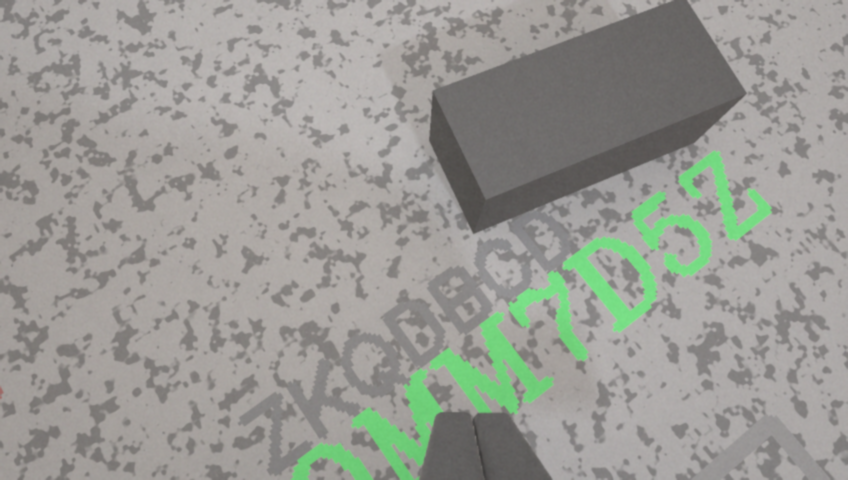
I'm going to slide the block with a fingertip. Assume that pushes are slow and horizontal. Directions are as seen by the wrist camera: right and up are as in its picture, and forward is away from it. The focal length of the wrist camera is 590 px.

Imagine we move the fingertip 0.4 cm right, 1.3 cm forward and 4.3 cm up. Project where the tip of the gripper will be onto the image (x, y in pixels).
(488, 179)

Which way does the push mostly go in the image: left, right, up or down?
up

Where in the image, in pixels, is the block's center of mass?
(575, 119)

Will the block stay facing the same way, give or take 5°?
No

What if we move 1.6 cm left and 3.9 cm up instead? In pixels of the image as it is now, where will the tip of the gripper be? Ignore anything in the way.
(372, 198)

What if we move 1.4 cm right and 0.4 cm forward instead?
(550, 430)
